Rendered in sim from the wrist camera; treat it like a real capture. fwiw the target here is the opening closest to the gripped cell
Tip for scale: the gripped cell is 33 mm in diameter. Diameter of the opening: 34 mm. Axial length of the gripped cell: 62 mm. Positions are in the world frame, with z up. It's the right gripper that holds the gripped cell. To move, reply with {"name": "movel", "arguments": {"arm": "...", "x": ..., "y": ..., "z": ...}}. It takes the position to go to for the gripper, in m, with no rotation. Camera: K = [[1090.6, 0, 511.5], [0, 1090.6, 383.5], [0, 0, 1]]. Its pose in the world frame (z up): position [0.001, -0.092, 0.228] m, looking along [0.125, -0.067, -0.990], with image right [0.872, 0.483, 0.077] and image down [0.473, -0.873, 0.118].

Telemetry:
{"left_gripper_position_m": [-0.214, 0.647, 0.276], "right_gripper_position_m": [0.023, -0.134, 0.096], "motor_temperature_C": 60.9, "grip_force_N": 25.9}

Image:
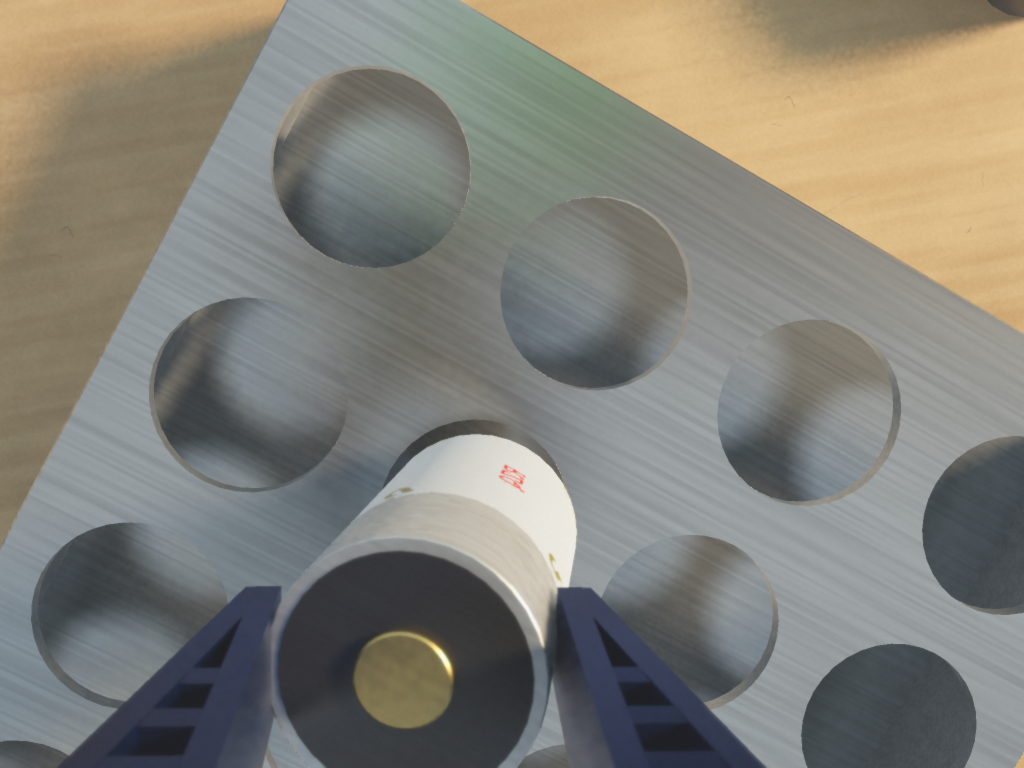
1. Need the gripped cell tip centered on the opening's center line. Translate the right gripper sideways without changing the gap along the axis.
{"name": "movel", "arguments": {"arm": "right", "x": 0.023, "y": -0.134, "z": 0.096}}
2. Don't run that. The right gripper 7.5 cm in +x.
{"name": "movel", "arguments": {"arm": "right", "x": 0.098, "y": -0.134, "z": 0.096}}
